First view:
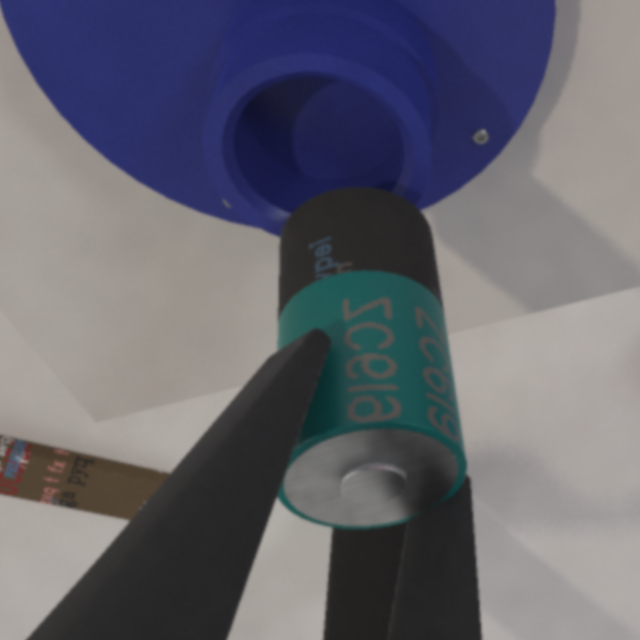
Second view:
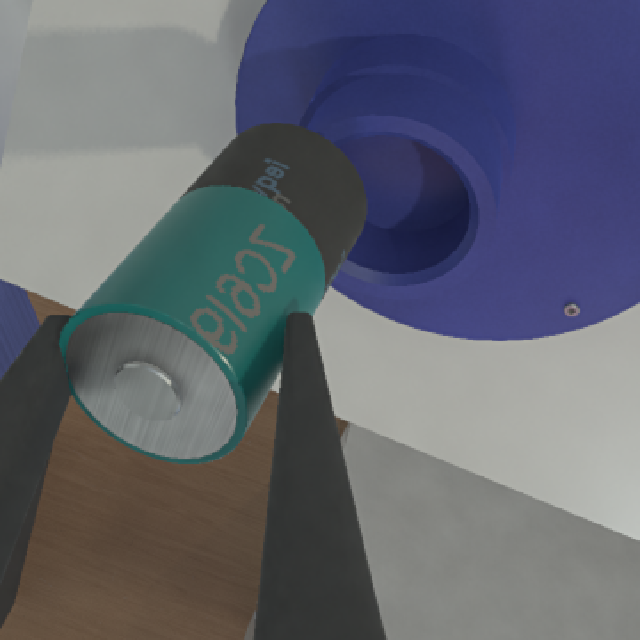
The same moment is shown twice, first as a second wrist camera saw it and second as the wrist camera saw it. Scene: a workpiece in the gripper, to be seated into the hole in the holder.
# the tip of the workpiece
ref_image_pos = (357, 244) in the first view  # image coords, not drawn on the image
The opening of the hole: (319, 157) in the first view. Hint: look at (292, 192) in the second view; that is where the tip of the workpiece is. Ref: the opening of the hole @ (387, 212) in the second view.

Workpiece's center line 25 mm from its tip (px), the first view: (363, 327)
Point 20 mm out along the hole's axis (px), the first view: (312, 211)
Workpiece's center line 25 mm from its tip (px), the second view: (243, 260)
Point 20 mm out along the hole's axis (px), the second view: (370, 267)
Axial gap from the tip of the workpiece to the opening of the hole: 5.4 mm
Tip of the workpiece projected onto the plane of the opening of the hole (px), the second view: (298, 179)
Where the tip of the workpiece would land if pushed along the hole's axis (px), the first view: (358, 229)

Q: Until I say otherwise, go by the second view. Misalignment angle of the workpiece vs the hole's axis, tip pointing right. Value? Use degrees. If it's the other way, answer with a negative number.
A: 7

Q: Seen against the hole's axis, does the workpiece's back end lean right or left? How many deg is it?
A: 7° left
